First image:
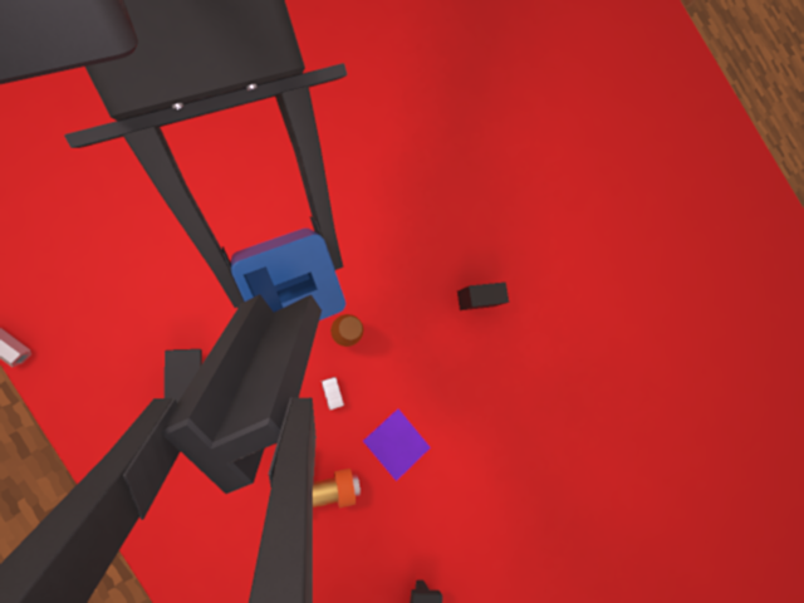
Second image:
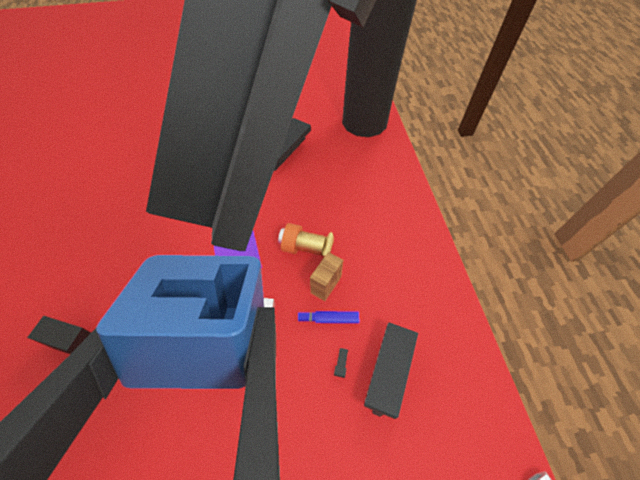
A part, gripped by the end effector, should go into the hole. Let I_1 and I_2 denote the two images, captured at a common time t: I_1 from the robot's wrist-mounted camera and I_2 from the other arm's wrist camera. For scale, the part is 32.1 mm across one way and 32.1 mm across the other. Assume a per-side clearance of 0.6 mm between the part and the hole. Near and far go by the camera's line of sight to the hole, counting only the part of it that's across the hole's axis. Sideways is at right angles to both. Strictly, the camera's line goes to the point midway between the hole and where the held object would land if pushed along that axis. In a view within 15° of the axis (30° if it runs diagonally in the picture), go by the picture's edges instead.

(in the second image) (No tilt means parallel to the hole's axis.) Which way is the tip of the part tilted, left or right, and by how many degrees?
Left, 21 degrees
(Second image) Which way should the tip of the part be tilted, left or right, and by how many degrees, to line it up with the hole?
Right, 21 degrees
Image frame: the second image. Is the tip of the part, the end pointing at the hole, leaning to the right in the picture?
No
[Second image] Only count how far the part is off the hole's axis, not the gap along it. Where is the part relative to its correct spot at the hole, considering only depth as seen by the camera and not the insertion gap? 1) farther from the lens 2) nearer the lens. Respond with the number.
1
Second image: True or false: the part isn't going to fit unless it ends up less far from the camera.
True
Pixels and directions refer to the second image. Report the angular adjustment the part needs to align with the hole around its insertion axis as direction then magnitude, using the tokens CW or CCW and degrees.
CW 13
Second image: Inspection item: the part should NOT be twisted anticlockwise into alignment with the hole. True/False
True
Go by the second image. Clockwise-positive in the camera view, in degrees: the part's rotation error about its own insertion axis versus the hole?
-13°
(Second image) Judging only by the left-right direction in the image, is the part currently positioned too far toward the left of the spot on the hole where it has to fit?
No
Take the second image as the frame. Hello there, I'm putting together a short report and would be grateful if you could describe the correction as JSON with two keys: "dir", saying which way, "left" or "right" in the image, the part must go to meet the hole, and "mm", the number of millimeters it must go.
{"dir": "left", "mm": 4}
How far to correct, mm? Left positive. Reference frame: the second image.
4 mm
